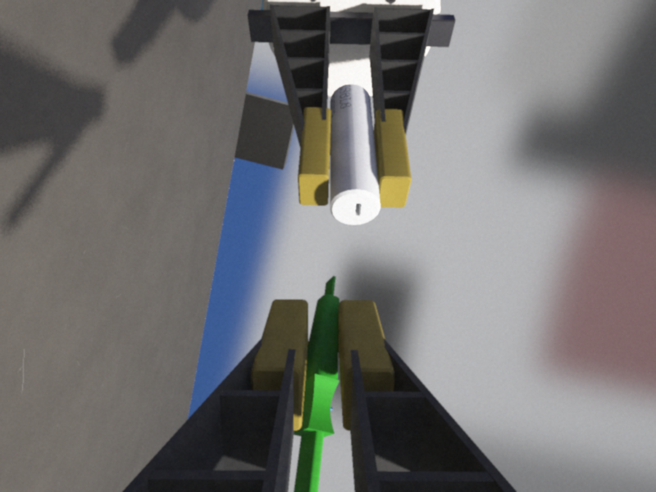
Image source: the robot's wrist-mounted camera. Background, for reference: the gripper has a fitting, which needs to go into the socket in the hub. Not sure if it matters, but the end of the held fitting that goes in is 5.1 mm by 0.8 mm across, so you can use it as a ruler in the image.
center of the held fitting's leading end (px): [330, 279]
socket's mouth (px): [357, 210]
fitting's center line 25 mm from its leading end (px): [320, 365]
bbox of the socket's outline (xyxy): [354, 203, 360, 216]
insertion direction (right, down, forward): [0.00, -0.81, 0.59]
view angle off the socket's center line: 49 degrees
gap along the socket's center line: 23 mm
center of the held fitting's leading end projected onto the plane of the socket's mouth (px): [330, 217]
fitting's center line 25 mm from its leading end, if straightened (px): [330, 365]

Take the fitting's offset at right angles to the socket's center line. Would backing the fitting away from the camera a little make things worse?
Yes

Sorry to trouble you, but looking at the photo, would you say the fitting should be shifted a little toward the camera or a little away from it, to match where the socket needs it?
toward

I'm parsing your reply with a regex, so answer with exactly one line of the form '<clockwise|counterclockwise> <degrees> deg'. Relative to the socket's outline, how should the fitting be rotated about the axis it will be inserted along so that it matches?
counterclockwise 26 deg

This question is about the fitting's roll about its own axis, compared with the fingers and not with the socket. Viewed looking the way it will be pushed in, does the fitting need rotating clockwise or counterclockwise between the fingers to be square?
counterclockwise

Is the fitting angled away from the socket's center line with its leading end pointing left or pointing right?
right

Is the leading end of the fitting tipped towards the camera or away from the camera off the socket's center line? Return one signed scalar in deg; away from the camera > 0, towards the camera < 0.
-1
